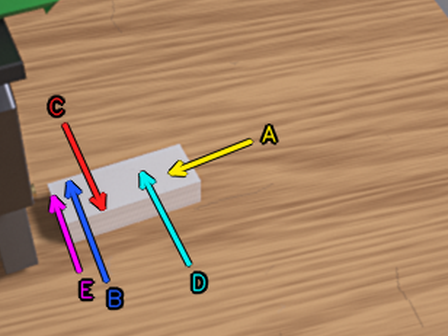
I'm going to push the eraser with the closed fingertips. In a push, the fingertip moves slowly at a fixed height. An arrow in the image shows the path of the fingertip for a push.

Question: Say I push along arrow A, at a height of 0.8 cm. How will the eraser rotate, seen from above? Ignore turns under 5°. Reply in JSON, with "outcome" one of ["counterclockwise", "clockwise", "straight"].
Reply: {"outcome": "straight"}
